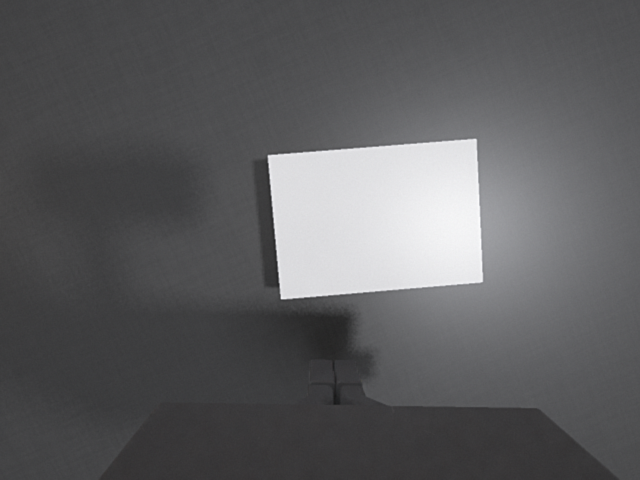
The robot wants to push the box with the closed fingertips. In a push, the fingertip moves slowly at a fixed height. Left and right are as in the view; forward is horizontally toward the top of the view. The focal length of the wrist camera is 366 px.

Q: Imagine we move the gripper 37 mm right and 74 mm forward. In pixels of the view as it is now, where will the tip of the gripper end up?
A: (427, 192)

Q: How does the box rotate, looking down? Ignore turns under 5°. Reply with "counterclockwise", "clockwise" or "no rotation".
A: counterclockwise

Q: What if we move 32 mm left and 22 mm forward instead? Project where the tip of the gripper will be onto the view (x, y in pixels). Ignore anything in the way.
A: (251, 324)
